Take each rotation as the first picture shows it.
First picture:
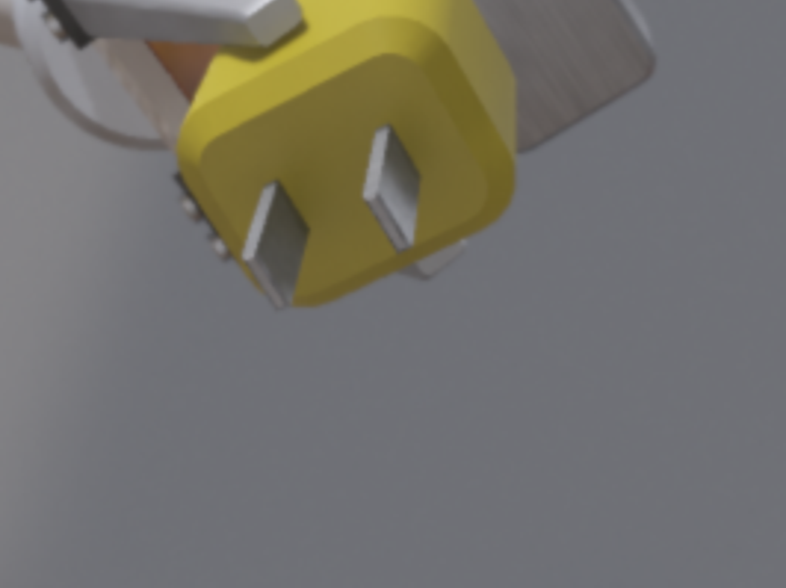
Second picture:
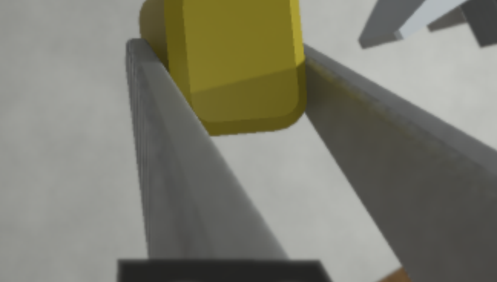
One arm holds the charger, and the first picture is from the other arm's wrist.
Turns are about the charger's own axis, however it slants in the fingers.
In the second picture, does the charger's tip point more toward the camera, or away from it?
away

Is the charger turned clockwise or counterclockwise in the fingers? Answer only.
clockwise

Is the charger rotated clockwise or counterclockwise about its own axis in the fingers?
clockwise

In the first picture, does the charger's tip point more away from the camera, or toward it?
toward
